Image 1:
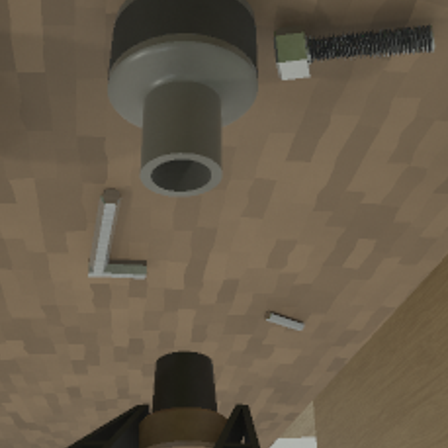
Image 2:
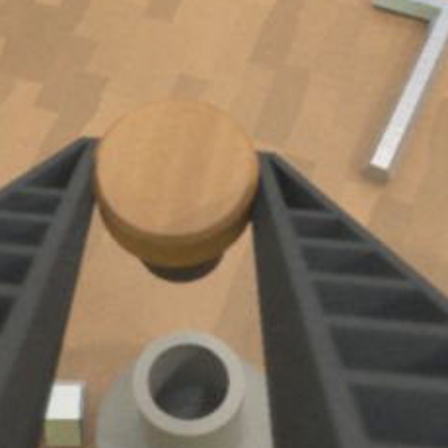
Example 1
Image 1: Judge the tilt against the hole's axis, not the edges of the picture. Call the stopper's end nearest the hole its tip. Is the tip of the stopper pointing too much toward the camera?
No
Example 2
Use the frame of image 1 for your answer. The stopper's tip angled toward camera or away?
away
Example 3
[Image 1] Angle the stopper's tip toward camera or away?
toward
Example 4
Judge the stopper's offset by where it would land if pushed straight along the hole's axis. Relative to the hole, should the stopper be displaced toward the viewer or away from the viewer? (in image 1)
Toward the viewer
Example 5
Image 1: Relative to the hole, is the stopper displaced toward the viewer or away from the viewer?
Away from the viewer
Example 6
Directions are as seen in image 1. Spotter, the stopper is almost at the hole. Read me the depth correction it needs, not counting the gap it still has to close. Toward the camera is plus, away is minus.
+1.2 mm
